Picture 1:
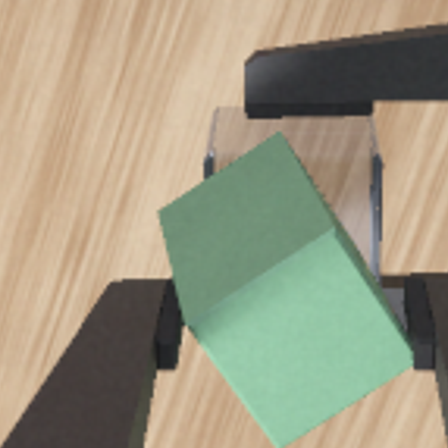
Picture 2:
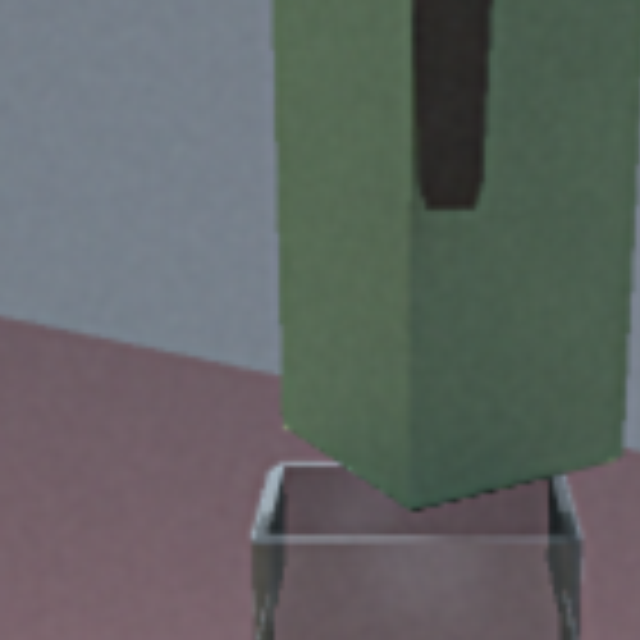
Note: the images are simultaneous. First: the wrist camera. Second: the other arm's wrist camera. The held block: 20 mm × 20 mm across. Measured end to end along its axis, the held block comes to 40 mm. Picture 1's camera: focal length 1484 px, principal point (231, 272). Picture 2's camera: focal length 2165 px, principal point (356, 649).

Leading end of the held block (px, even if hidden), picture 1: (256, 226)
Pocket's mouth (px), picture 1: (292, 237)
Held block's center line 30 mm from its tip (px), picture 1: (292, 310)
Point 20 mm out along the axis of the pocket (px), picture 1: (292, 292)
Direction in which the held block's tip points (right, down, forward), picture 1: [-0.13, -0.37, 0.92]
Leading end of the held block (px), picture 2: (449, 447)
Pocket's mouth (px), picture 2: (416, 498)
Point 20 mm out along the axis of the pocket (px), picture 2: (416, 244)
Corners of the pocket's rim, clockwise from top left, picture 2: (284, 466), (548, 465), (566, 534), (266, 535)
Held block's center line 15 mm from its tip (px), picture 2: (452, 268)
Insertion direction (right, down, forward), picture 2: [0.01, 0.95, 0.31]
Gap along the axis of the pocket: 3.0 mm
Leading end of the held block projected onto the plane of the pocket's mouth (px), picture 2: (449, 483)
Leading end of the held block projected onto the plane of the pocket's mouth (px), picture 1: (257, 219)
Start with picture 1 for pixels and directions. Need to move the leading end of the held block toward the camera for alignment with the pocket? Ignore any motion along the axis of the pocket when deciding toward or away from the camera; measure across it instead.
No
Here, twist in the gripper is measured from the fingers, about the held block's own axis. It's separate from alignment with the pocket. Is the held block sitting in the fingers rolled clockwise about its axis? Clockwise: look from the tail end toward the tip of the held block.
No
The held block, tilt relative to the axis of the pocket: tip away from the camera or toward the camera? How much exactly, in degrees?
Away, 0.7°
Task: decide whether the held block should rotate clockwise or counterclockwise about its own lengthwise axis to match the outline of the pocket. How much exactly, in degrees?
Clockwise, 31.7°
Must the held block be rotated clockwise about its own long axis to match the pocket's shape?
Yes
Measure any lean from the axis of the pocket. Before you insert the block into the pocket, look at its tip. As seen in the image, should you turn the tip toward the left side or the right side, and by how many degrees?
The right side, 9.5 degrees
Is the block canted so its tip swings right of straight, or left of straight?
Left
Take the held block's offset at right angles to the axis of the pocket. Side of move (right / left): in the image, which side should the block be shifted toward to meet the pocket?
Right
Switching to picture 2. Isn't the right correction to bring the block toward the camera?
Yes
